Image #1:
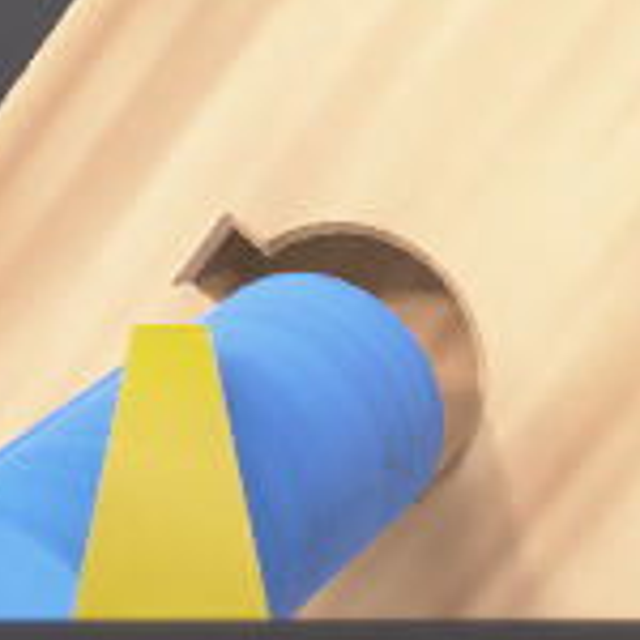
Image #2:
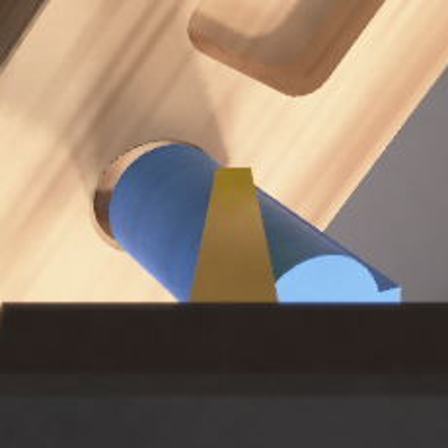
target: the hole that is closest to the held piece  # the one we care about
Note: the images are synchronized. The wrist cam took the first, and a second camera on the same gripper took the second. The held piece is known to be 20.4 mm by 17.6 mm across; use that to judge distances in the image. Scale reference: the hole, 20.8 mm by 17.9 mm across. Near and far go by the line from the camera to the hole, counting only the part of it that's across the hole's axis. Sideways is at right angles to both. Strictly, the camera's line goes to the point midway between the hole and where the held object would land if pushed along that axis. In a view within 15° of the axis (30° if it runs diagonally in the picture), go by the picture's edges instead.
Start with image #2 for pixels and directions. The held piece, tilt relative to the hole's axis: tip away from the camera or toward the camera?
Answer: Away
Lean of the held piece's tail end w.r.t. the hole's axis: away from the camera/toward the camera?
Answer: Toward
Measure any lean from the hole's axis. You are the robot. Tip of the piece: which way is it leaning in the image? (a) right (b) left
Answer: b
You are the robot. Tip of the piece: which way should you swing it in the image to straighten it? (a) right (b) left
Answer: a
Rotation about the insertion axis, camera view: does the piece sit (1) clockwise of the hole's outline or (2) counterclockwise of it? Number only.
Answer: 2
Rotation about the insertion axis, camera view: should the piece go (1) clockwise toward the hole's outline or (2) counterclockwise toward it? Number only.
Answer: 1
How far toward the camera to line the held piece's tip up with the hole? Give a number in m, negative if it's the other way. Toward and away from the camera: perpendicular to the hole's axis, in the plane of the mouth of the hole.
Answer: -0.001
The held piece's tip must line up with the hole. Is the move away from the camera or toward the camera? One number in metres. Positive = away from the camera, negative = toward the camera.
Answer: 0.001
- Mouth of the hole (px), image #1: (342, 370)
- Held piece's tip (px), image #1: (317, 402)
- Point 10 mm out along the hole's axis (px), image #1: (294, 395)
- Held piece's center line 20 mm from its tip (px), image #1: (172, 521)
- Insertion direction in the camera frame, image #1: [0.35, -0.05, 0.93]
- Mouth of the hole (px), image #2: (155, 197)
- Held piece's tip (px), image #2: (166, 203)
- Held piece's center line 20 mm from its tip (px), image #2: (232, 257)
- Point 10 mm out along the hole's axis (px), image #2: (177, 237)
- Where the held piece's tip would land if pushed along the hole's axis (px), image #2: (158, 188)
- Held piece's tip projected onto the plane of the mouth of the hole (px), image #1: (336, 393)
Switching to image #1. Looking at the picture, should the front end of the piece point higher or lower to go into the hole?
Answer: lower
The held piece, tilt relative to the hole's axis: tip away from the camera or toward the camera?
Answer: Toward
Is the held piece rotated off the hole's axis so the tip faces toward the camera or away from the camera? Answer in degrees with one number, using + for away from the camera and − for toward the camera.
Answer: -12
